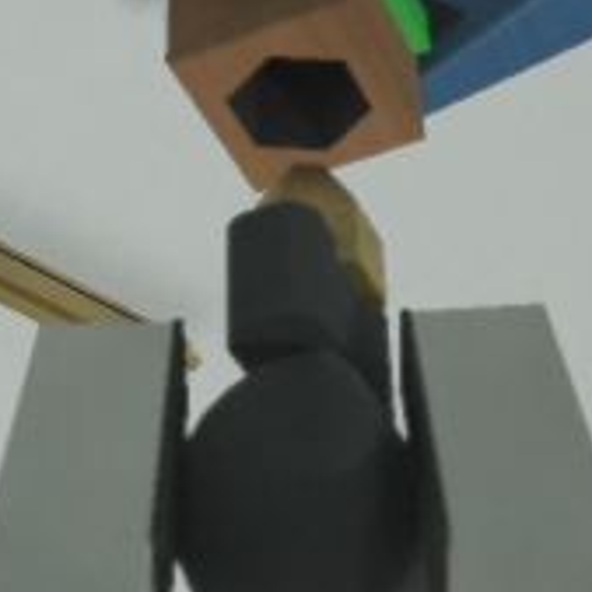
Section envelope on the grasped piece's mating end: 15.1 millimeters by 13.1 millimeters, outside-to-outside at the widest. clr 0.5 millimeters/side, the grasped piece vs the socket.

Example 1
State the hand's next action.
It's lined up and straight, so slide it straight in.
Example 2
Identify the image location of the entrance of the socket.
(299, 104)
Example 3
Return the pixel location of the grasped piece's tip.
(305, 180)
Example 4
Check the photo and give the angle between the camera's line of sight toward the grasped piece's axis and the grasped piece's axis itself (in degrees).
47.8
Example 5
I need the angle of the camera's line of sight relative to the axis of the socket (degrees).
45.1
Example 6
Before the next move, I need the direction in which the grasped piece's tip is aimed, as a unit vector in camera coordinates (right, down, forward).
[0.02, -0.63, 0.78]
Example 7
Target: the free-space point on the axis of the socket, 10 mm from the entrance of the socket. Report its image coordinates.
(302, 172)
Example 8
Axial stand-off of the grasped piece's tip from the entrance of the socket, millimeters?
11.3 mm
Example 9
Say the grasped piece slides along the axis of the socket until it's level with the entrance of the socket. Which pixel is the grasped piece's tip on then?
(302, 103)
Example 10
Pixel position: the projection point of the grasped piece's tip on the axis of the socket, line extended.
(302, 181)
